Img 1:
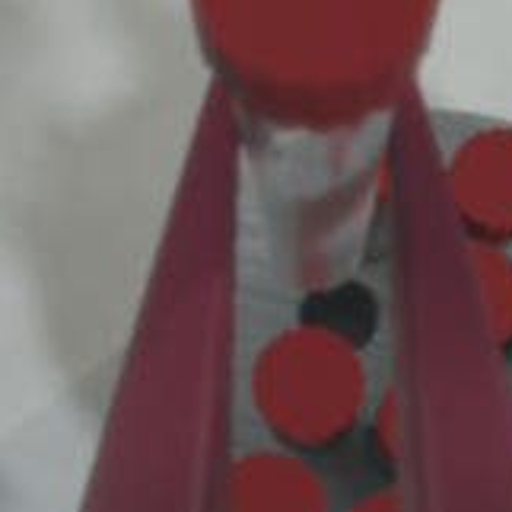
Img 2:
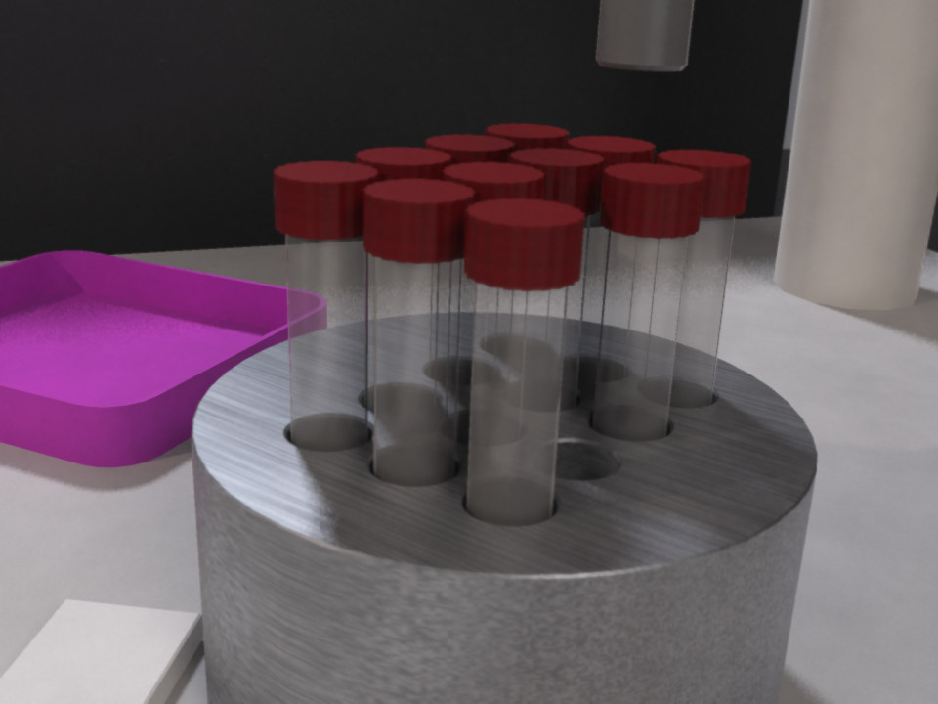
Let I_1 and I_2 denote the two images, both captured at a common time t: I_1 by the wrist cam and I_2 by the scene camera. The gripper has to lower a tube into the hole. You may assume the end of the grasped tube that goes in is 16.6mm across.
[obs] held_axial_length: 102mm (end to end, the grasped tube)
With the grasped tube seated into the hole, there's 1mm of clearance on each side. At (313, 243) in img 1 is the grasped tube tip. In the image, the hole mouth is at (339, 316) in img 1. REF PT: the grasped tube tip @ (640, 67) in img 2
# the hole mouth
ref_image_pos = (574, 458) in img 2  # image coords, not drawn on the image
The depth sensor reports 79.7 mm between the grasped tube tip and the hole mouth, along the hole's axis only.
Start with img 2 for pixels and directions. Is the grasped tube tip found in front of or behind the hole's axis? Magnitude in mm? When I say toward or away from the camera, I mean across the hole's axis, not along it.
1.5 mm behind

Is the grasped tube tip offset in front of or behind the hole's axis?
Behind

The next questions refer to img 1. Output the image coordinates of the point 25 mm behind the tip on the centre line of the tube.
(313, 206)

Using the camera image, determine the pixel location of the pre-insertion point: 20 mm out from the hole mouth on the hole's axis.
(341, 299)

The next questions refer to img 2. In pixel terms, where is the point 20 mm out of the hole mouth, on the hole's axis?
(581, 369)

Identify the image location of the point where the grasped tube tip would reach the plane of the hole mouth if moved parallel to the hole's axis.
(606, 458)

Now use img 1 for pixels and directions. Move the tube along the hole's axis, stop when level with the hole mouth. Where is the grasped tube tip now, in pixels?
(313, 327)
